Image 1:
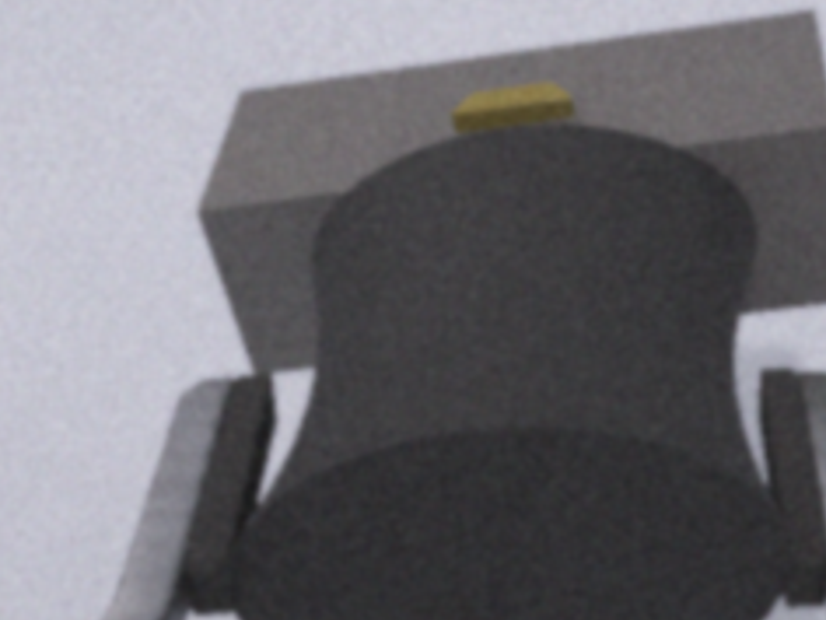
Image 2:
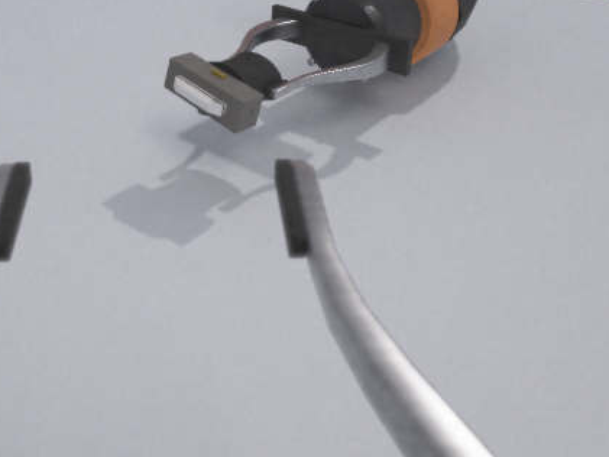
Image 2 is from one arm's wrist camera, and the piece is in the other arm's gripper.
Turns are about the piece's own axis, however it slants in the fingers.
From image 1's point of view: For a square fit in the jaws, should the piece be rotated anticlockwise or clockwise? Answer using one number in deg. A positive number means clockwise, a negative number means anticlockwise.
10
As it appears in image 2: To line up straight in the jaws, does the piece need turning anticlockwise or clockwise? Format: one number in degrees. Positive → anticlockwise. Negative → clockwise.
10
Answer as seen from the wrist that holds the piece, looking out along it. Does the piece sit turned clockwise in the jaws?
No
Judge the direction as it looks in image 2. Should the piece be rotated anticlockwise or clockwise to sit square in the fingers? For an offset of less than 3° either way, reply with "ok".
Anticlockwise
